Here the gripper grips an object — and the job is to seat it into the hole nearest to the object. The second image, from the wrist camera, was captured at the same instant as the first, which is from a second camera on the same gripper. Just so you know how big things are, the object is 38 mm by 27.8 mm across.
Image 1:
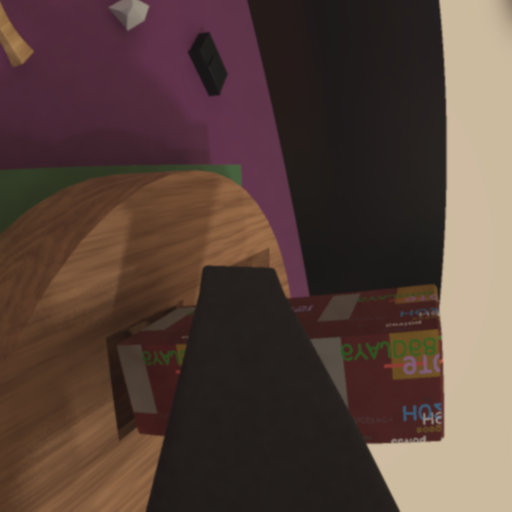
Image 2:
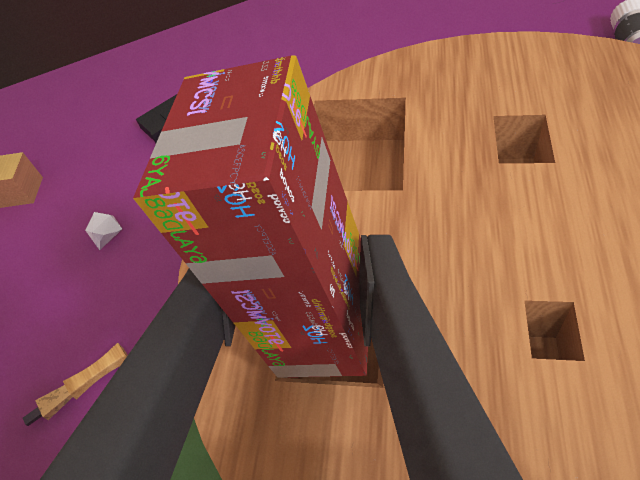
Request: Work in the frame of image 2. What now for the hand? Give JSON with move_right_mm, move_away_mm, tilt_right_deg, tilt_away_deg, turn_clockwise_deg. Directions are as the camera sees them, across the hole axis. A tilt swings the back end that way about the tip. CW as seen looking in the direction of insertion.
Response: {"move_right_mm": 2.6, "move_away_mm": 2.2, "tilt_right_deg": 8, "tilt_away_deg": -4, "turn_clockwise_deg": 1}
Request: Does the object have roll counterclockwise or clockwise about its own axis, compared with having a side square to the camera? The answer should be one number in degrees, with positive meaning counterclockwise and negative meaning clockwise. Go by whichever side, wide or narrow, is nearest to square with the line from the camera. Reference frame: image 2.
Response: -30
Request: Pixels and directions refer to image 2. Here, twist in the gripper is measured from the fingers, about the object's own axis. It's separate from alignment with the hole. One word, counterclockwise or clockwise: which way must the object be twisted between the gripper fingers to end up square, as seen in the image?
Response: counterclockwise
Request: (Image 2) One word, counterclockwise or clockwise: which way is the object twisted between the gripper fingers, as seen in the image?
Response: clockwise
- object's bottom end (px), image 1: (159, 365)
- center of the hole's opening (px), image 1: (153, 365)
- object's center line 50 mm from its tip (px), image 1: (316, 363)
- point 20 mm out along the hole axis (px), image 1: (208, 375)
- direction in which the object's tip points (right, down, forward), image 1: [-0.90, 0.11, 0.42]
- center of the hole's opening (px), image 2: (335, 320)
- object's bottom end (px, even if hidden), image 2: (327, 322)
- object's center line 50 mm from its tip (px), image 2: (274, 223)
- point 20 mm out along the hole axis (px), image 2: (327, 289)
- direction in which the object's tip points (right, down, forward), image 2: [0.27, 0.61, 0.74]
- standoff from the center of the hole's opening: 4.3 mm
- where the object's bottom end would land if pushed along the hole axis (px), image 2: (329, 328)
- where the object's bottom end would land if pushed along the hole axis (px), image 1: (147, 363)
